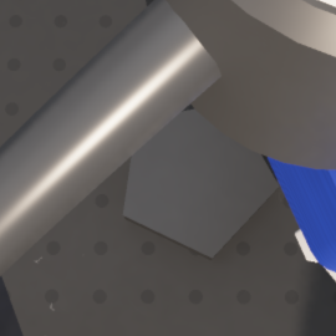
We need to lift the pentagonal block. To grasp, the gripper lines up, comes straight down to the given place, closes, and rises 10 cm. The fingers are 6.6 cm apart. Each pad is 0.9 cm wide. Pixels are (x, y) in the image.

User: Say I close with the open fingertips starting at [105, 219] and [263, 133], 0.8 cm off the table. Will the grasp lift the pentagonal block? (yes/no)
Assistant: yes
